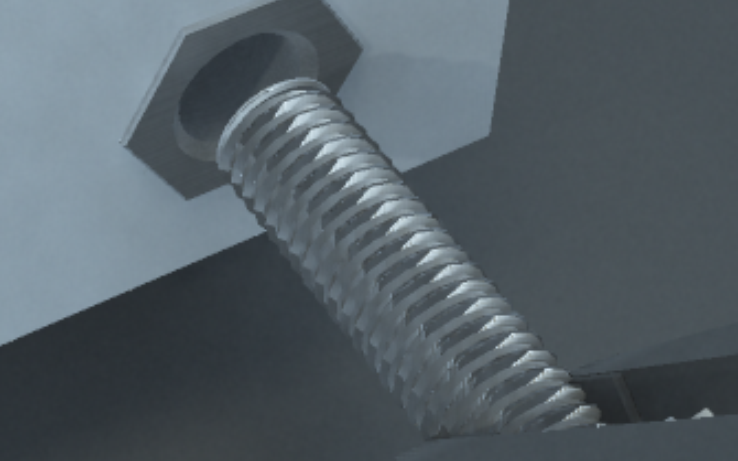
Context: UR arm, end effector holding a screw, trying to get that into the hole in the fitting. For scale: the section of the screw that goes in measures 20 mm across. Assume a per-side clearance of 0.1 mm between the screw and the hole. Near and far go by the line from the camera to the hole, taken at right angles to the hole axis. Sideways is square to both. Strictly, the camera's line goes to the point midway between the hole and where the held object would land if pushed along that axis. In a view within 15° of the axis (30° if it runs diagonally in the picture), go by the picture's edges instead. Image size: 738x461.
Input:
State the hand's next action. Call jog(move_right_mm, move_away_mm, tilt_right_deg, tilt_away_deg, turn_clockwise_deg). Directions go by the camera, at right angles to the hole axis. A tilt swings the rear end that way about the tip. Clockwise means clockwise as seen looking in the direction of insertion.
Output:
jog(-0.1, 0.0, 0, 0, 0)
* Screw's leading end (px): [273, 128]
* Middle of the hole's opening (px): [247, 97]
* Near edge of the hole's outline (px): [220, 63]
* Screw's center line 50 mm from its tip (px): [473, 377]
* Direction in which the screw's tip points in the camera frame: [-0.49, -0.63, 0.60]
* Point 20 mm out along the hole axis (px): [319, 187]
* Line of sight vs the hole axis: 53.2 deg
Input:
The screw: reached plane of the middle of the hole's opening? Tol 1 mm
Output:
No
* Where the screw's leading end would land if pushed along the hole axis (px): [247, 96]
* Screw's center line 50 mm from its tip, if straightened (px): [472, 378]
